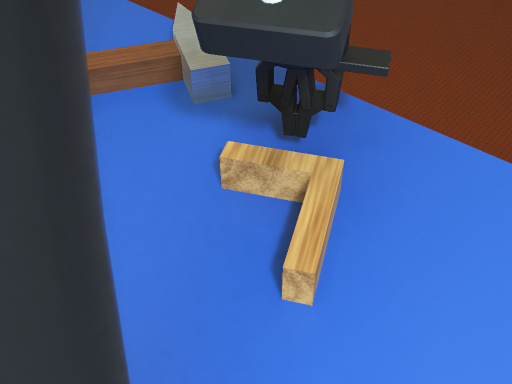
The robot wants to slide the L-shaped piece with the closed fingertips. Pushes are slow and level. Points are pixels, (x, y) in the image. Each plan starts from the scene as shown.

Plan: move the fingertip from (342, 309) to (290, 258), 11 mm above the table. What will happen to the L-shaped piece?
It slides, and turns clockwise by about 25° (seen from above).

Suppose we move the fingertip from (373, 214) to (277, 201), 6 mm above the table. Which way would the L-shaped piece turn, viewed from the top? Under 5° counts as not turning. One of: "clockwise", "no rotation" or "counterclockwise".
counterclockwise

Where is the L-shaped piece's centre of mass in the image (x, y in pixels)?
(296, 203)

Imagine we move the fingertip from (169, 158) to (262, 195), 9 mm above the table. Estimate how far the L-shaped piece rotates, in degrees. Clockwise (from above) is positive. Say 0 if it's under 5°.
0

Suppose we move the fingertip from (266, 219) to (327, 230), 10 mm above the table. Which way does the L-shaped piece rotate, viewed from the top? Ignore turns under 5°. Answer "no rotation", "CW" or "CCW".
CCW

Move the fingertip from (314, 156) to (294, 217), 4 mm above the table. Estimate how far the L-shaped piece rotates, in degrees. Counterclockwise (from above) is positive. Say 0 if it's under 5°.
0

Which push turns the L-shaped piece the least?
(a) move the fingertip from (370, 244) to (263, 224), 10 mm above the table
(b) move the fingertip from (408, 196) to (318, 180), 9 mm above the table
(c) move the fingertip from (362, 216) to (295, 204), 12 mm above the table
(c)

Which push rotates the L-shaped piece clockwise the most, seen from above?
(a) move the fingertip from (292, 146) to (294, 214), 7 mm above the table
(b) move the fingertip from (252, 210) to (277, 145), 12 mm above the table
(b)

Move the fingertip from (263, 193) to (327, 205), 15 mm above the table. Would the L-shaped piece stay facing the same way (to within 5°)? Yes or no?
Yes

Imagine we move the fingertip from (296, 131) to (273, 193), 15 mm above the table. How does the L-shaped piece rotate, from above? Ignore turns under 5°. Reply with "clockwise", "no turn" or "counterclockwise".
counterclockwise

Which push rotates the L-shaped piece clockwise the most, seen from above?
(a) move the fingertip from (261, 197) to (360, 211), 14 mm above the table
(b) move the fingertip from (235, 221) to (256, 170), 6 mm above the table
(b)
